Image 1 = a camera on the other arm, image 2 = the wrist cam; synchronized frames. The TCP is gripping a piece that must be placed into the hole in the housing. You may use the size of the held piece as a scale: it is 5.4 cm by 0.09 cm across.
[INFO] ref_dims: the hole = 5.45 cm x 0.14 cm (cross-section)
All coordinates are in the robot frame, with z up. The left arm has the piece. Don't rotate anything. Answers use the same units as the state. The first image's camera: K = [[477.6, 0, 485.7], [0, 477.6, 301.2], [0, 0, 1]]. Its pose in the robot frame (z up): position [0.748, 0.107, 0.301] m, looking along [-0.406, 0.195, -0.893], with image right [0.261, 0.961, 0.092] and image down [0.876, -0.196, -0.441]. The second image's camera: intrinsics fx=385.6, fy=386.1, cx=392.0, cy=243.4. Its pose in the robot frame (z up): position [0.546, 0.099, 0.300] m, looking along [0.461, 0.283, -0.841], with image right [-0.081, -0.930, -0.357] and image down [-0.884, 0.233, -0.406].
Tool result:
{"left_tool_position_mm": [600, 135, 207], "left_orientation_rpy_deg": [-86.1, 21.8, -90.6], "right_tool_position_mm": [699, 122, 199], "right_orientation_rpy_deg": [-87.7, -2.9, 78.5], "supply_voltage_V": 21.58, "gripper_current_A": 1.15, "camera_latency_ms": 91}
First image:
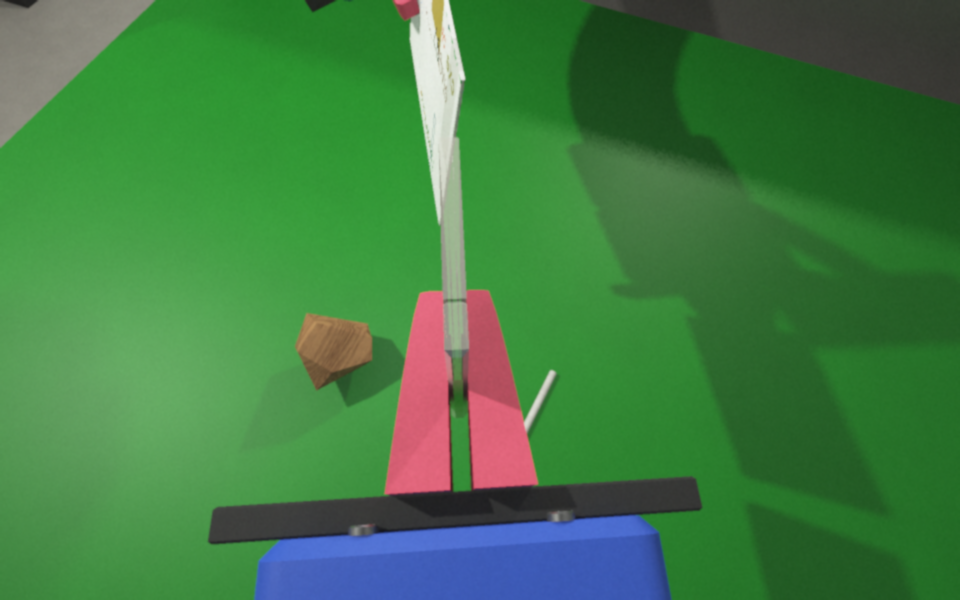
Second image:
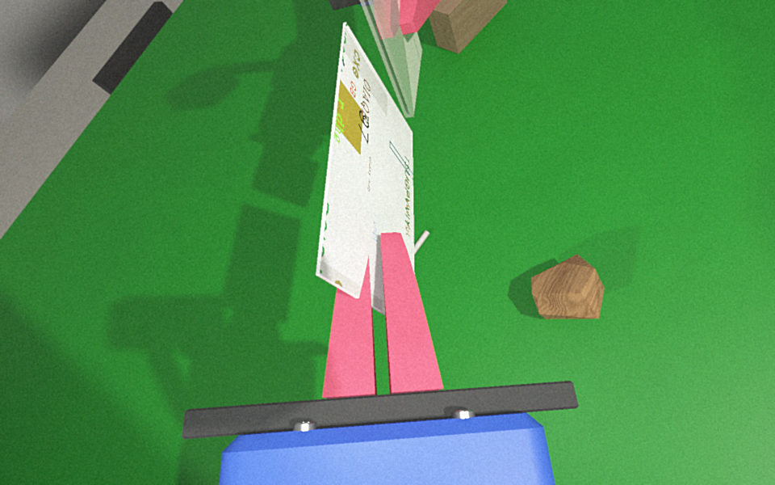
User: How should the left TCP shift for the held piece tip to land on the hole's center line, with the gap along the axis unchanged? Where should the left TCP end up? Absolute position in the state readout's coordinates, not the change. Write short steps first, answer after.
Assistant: Now at [600, 135, 207]
Move by [0, 0, -3]
x: 600 + 0 = 600
y: 135 + 0 = 135
z: 207 - 3 = 204
Answer: [600, 135, 204]
